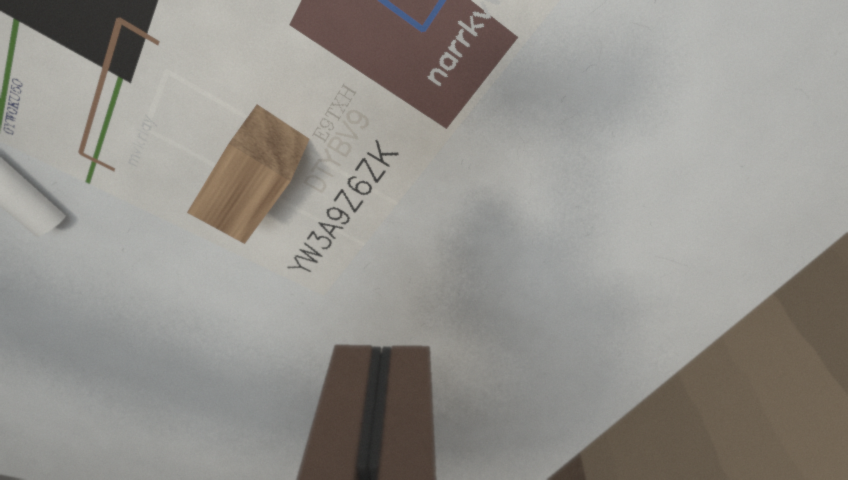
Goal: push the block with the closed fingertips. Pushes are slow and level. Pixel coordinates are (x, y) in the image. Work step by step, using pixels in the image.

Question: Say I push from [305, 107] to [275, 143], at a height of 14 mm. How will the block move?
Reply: Center of mass: [250, 174]
The line of the push goes through the center of mass.
That leaves almost no lever to turn it.
Answer: It slides along with almost no turn.
